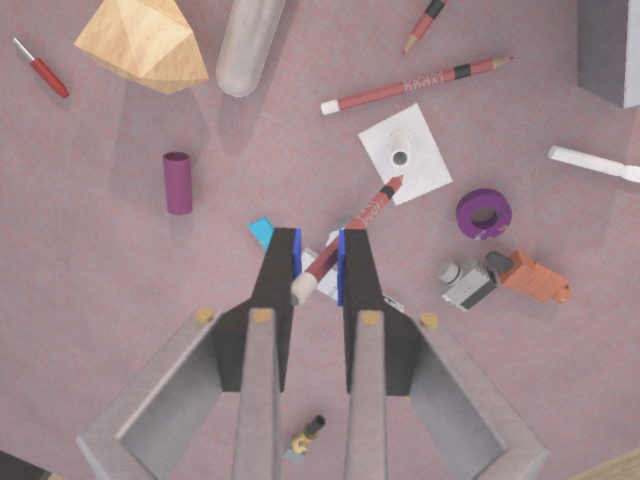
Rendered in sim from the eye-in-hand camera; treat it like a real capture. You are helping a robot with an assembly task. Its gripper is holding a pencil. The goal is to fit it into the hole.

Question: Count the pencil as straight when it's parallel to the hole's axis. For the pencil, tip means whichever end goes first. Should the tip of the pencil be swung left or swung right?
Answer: It should be swung left.
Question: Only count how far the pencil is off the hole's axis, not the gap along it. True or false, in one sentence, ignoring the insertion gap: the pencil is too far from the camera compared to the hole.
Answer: True, it is too far from the camera.
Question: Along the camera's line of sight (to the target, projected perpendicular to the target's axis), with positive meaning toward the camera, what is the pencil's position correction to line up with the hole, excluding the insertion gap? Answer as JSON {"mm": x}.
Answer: {"mm": 1.9}
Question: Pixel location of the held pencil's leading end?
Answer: (402, 175)
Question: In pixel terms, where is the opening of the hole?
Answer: (400, 158)
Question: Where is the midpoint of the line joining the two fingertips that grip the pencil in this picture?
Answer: (319, 254)
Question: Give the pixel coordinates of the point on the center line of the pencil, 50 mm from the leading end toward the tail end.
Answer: (369, 212)
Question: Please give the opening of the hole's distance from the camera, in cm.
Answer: 24.6 cm
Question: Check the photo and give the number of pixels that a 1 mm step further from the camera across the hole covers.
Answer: 1.6
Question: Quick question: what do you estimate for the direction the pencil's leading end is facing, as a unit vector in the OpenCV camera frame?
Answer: [0.47, -0.47, 0.75]
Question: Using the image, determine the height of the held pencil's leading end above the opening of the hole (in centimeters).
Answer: 2.17 cm
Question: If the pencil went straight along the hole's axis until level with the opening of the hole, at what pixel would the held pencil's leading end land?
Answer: (402, 161)
